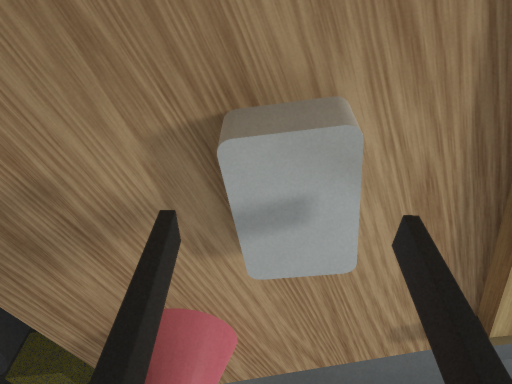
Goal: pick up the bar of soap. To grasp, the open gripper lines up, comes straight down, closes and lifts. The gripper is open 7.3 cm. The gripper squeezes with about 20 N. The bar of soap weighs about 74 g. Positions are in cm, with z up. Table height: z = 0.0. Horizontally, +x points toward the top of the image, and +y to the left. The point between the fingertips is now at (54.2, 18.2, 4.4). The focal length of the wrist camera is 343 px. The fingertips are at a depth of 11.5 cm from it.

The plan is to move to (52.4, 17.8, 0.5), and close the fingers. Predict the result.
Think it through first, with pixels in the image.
Open fingertips: (209, 194) and (369, 197)
Their height above the table: 0.5 cm
Way in: clear.
The fingers overlap it by 1.9 cm from their tips.
Width at the pads: 5.3 cm
Once gripped, the pads press on it about 10° from head-on.
Weight: about 74 g
Center of mass: (293, 198), 0.4 cm horizontally from the middle of where it's gripped
The pads can hold that.
Answer: It's held firmly, and lifts cleanly.

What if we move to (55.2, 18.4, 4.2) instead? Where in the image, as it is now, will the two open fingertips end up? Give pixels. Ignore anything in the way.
(169, 200) and (397, 205)

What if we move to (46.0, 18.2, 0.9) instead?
(211, 286) and (340, 289)

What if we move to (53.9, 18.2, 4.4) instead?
(179, 233) and (394, 237)

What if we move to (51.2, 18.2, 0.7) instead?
(202, 217) and (356, 220)

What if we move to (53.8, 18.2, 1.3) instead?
(195, 180) and (371, 184)

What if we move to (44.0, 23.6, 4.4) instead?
(104, 364) and (243, 367)
